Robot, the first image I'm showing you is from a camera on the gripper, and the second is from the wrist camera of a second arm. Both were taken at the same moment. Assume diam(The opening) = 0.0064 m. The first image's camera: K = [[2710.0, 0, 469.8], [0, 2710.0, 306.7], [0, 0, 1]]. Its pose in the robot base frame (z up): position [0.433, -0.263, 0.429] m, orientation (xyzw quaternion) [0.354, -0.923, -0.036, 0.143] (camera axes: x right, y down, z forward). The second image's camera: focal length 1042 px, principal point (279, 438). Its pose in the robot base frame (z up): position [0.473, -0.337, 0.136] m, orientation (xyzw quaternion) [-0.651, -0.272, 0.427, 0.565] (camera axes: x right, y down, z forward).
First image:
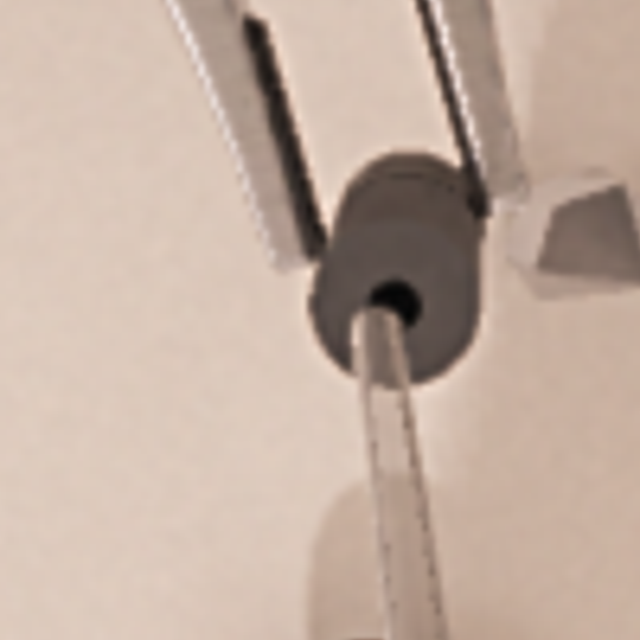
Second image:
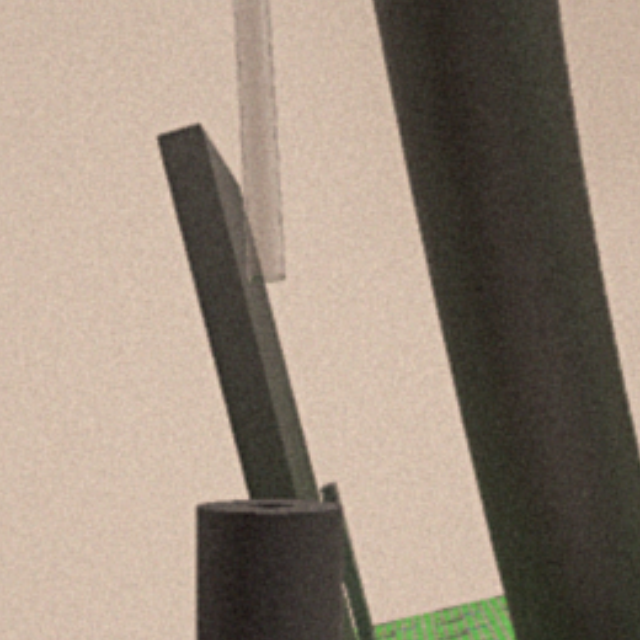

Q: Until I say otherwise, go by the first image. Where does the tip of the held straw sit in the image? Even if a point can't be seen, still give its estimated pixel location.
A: (376, 330)
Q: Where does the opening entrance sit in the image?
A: (394, 305)
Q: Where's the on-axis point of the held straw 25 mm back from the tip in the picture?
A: (387, 409)
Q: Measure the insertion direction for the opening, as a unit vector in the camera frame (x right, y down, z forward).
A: [0.01, -0.22, 0.98]
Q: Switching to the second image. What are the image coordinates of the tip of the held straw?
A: (267, 278)
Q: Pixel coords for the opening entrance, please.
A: (269, 505)
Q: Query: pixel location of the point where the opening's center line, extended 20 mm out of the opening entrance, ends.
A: (270, 358)
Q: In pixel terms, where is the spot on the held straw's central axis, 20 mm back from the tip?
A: (258, 130)
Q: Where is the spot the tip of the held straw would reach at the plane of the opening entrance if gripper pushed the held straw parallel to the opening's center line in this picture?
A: (266, 508)
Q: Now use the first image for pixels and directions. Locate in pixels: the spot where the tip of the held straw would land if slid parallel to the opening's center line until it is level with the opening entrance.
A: (388, 271)
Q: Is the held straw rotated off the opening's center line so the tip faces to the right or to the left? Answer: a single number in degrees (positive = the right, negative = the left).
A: -5
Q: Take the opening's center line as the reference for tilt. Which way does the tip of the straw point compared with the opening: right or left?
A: Left
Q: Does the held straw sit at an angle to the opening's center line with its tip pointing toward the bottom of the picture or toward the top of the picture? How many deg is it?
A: 5 degrees up
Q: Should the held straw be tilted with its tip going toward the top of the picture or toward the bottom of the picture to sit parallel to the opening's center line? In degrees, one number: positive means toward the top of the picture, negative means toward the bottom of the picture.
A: -5
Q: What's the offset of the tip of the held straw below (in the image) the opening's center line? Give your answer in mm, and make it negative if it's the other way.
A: -4
